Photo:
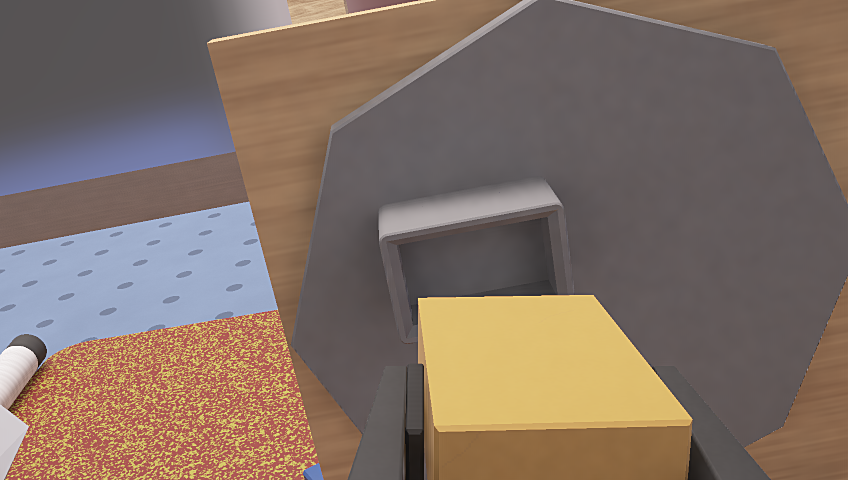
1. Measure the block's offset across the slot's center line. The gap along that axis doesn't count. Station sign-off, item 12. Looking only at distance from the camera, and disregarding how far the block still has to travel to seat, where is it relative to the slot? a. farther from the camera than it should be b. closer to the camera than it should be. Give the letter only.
b

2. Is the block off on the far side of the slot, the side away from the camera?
No

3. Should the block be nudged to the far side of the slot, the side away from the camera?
Yes

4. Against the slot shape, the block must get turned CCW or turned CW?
CCW

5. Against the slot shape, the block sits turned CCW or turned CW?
CW

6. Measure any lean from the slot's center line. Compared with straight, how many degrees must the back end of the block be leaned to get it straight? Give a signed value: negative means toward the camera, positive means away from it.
+7°
